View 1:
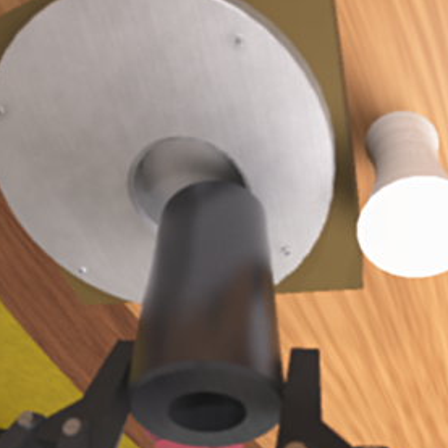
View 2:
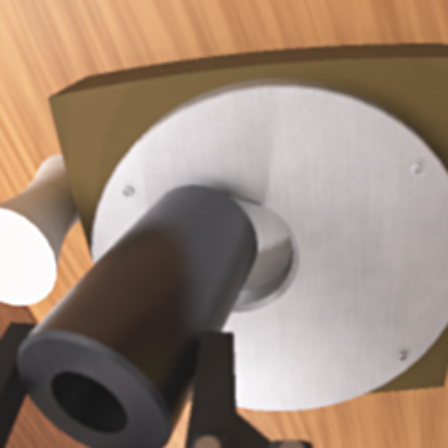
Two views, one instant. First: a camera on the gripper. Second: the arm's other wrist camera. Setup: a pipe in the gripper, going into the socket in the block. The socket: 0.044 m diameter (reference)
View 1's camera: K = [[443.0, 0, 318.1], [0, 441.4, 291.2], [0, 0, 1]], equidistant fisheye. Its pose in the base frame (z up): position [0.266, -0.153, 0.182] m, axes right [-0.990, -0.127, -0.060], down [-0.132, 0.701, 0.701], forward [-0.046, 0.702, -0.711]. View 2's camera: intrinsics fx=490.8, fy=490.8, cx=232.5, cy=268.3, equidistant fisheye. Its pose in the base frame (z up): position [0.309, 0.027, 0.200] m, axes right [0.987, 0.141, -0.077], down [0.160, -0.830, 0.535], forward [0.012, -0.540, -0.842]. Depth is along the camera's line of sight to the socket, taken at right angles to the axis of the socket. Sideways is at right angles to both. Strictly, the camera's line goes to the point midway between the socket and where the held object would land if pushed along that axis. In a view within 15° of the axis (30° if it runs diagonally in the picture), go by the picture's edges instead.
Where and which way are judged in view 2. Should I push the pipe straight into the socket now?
No. Tilt the pipe's tail end 11° right and 3° to the near side, pivoting on its tip. Move the pipe 12 mm right and 8 mm to the far side. Then slide it straight in.
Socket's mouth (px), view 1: (187, 196)
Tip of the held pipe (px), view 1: (213, 227)
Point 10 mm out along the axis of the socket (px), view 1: (179, 211)
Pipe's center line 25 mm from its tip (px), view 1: (211, 273)
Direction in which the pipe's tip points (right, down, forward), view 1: [-0.14, -0.69, 0.71]
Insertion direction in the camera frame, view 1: [0.06, -0.70, 0.71]
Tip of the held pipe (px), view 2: (200, 239)
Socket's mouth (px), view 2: (231, 258)
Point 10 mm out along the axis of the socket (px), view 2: (228, 274)
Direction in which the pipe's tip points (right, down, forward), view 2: [0.28, -0.52, 0.81]
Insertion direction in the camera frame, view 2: [0.08, -0.53, 0.84]
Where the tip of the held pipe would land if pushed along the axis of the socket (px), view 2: (202, 231)
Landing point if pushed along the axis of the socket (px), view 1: (217, 218)
